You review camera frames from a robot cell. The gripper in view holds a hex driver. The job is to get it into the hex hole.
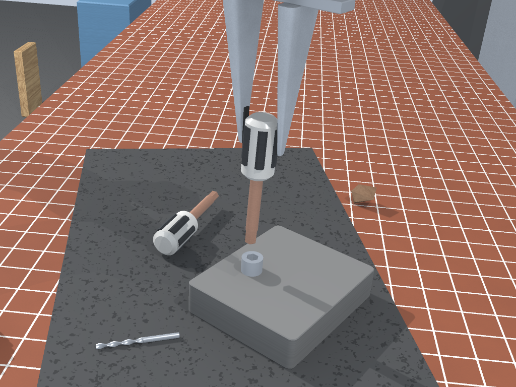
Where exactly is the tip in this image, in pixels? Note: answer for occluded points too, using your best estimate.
(250, 241)
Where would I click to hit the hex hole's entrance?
(252, 257)
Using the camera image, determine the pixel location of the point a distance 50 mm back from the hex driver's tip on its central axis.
(257, 176)
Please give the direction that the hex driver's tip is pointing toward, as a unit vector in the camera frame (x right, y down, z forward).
[-0.09, 0.87, 0.49]
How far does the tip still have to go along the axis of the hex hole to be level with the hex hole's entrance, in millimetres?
11.5 mm
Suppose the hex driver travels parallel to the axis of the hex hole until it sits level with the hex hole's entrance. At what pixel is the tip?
(249, 255)
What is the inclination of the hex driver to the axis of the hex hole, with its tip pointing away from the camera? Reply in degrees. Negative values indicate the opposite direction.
1.1
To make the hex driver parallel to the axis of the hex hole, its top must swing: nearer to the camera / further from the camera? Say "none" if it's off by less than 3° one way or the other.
none
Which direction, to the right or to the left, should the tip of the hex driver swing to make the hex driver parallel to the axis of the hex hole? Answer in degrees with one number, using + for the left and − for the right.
-1.7
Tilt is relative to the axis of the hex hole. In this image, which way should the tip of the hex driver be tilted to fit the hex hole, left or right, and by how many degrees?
Right, 1.7 degrees
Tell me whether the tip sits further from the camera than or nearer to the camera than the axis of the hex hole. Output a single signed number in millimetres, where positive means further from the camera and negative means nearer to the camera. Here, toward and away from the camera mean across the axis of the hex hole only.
1.7
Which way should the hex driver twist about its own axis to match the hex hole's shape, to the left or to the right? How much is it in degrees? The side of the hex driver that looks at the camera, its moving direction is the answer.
Can't tell exactly from this view: somewhere between 20.0° left and 15.0° right. I'd look again from closer, or from another side.
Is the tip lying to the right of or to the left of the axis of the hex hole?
left
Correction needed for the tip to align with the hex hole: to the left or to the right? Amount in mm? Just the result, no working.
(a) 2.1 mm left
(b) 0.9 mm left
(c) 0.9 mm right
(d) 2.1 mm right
d
